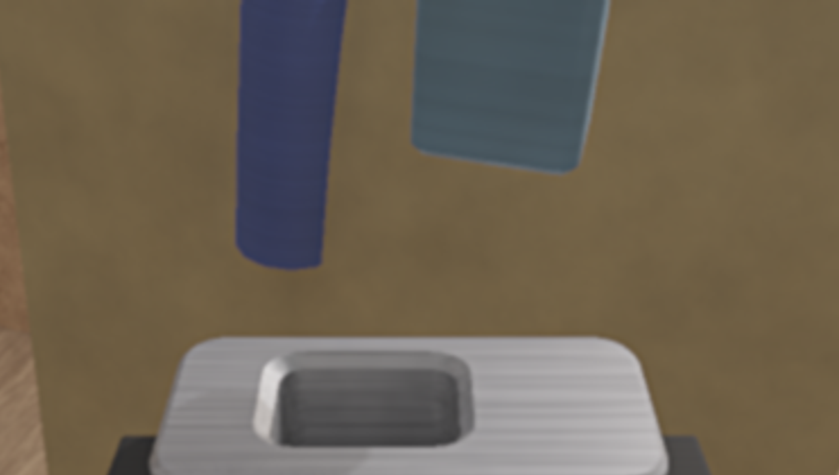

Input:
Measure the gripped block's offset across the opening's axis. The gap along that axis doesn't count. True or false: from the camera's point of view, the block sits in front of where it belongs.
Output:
False

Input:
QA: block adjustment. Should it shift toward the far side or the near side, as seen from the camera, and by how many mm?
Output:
Near side, 17.4 mm

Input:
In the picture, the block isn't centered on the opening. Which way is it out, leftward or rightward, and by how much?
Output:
Rightward, 14.0 mm

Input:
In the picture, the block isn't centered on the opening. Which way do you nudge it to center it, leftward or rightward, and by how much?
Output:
Leftward, 14.0 mm

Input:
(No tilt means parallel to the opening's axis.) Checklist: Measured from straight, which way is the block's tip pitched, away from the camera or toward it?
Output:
The tip is pitched 9° away from the camera.

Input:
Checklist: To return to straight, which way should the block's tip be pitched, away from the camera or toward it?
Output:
The tip should be pitched 9° toward the camera.

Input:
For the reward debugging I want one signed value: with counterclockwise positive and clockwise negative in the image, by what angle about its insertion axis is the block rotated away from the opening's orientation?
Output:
-12°

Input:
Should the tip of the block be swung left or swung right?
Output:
It should be swung right.

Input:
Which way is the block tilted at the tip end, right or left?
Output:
Left

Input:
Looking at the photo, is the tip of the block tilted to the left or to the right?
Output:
To the left.
